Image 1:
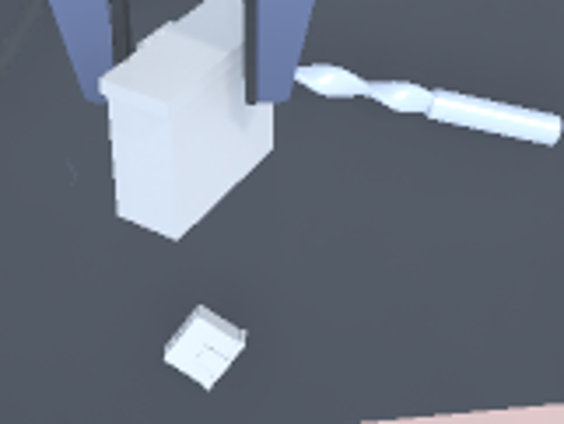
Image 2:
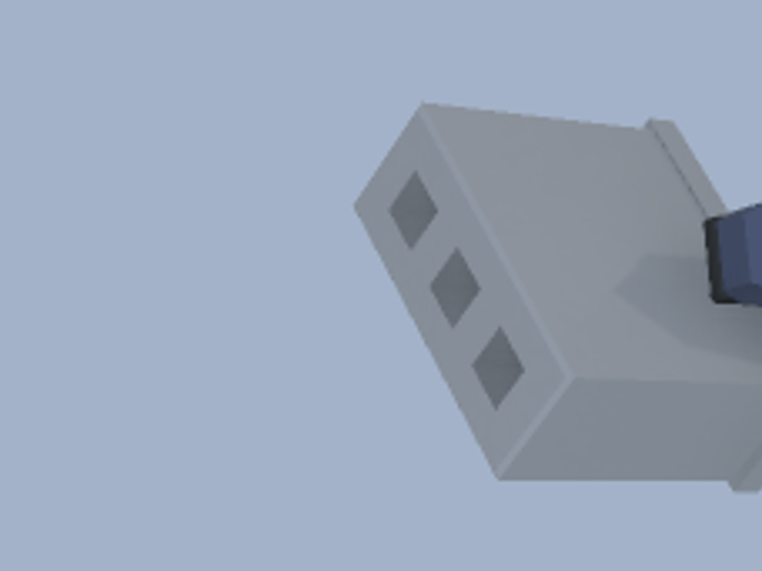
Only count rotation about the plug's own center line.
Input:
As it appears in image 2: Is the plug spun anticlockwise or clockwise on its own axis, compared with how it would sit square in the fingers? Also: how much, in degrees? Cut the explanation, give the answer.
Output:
Anticlockwise, 31.8 degrees
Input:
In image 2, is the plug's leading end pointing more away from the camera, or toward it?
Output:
Toward
